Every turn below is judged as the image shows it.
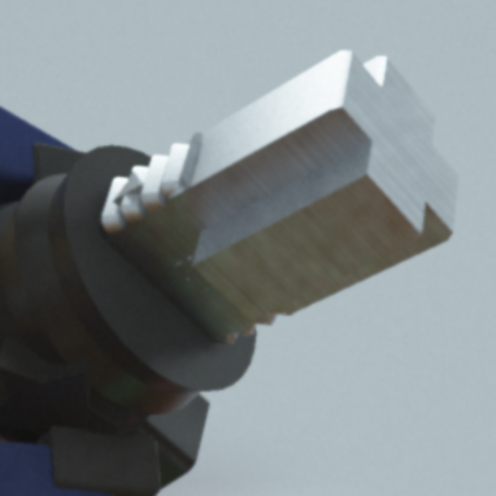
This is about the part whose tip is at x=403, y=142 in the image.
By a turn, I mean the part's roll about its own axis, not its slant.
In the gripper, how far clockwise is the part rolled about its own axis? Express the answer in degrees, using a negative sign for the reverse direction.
24
